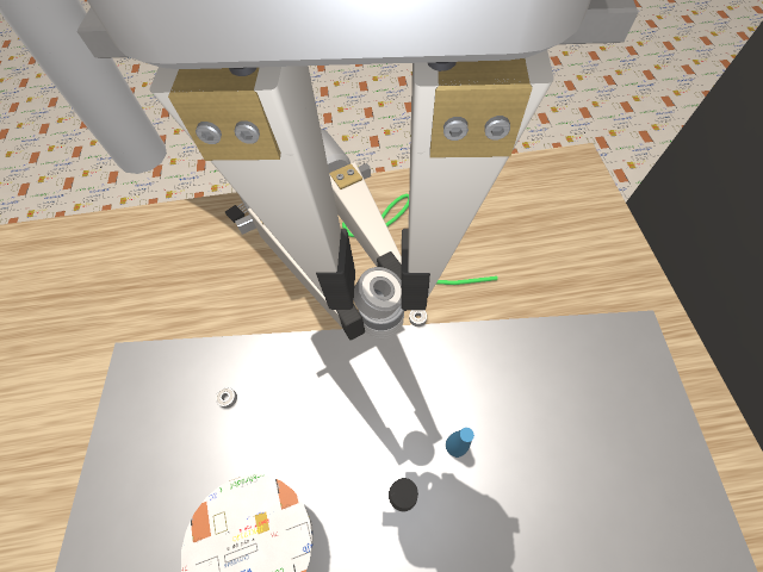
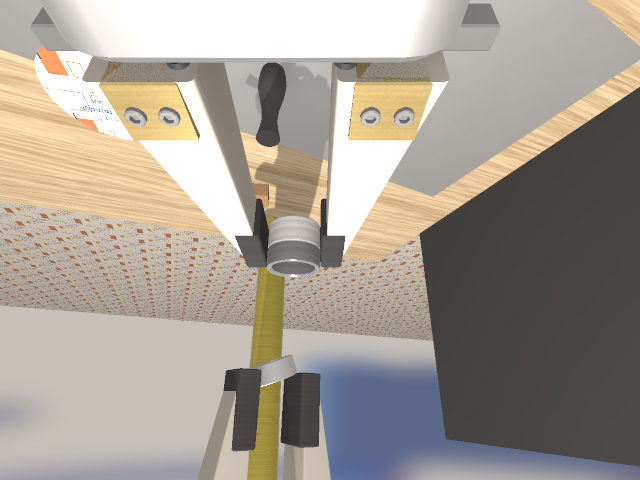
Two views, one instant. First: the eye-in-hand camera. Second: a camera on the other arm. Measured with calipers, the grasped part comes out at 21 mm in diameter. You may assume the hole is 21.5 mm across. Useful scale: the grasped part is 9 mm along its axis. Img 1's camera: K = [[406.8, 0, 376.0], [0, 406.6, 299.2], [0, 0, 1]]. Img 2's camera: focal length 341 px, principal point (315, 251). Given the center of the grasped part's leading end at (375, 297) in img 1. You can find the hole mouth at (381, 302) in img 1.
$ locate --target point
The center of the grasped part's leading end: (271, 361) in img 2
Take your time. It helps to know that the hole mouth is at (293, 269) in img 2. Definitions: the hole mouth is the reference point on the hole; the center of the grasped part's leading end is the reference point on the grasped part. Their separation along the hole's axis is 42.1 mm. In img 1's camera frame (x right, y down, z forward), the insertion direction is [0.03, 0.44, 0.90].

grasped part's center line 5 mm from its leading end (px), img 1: (379, 292)
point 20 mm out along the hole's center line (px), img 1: (380, 285)
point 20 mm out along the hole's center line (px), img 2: (291, 309)
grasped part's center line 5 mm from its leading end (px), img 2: (274, 371)
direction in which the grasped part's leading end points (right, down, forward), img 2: [-0.30, -0.93, 0.20]
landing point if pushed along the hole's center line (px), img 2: (276, 278)
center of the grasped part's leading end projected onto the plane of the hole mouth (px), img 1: (378, 331)

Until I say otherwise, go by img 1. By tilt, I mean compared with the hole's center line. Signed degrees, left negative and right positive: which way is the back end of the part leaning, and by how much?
+20°

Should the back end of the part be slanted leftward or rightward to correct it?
It should be slanted leftward.

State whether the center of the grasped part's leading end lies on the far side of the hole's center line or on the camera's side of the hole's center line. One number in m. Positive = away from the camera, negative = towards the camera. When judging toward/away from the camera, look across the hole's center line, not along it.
-0.0176

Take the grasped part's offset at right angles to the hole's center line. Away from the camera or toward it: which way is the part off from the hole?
toward

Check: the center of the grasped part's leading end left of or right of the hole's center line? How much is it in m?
left, 0.0025 m

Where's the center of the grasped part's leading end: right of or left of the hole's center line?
left

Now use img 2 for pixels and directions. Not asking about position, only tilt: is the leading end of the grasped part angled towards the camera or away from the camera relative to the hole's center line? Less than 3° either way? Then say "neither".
towards

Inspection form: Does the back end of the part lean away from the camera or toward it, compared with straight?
The back end leans 8° away from the camera.
